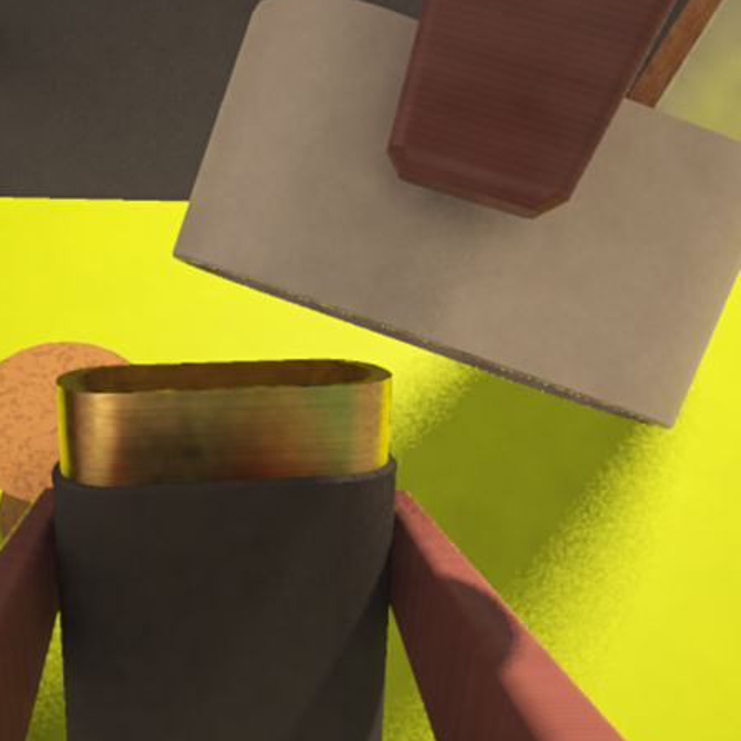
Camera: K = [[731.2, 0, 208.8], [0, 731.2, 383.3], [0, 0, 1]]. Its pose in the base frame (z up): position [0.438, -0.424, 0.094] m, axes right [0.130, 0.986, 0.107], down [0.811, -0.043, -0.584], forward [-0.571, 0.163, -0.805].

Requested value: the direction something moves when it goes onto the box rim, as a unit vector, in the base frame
[0.66, 0.00, -0.75]
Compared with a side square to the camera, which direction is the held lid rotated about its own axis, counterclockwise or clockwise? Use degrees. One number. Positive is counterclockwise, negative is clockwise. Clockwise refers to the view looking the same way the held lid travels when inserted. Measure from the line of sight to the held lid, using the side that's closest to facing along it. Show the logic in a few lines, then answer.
Across its leading end, its midline runs from (171, 257) to (644, 424)
Square to the camera, that would run from (183, 263) to (680, 433)
So it's rolled about 16° counterclockwise
Answer: 16
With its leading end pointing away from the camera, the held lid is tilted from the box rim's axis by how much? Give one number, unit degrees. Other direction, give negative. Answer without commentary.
-9
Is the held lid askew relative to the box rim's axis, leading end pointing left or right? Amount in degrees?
left, 19°
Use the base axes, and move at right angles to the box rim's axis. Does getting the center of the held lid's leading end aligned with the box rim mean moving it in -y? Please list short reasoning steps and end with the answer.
Move right ≈ -22.5 mm, along [0.22, 0.96, 0.20]
Move away from the camera ≈ 26.6 mm, along [-0.71, 0.29, -0.64]
y: -22.5 × 0.96 + 26.6 × 0.29 = -13.9 mm
Answer: yes
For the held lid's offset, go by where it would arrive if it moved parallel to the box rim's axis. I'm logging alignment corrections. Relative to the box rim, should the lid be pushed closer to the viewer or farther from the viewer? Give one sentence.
It should be pushed farther from the viewer.
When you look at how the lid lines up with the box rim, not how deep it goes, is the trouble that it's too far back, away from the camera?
No
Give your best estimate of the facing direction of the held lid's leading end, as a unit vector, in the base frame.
[0.66, -0.35, -0.67]
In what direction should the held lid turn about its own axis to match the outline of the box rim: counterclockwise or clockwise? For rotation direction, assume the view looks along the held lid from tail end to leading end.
counterclockwise
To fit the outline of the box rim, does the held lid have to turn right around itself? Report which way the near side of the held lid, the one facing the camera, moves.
yes
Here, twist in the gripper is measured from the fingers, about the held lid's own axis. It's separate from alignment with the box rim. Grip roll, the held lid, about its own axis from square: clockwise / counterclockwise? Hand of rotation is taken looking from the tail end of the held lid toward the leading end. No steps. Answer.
counterclockwise
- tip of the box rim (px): (226, 374)
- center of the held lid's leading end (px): (411, 341)
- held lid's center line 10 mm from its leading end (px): (446, 251)
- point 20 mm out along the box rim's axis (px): (225, 235)
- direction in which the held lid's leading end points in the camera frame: [-0.33, 0.94, 0.11]
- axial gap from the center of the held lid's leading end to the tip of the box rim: 9.6 mm
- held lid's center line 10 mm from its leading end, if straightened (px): (417, 245)
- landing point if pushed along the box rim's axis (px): (406, 429)
